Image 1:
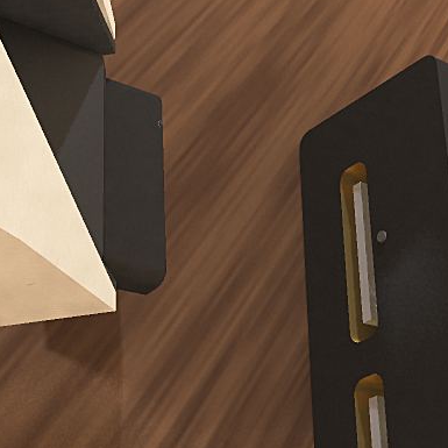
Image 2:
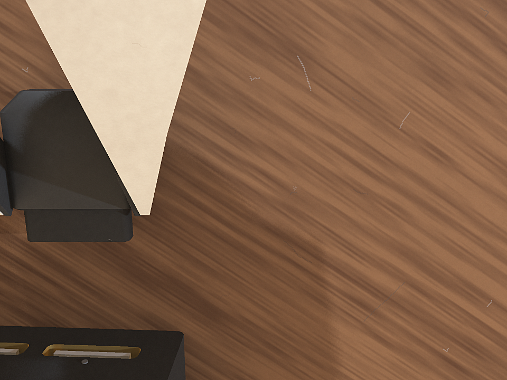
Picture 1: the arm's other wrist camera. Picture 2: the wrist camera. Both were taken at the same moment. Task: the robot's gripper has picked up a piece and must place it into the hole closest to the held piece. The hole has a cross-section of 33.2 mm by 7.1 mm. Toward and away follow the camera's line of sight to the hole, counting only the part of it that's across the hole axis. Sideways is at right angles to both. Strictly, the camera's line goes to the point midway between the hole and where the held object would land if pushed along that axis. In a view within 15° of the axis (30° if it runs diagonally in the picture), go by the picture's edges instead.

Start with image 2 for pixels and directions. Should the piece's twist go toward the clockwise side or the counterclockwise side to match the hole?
clockwise
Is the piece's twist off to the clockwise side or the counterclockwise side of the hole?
counterclockwise
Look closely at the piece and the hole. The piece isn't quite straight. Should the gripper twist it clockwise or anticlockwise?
clockwise
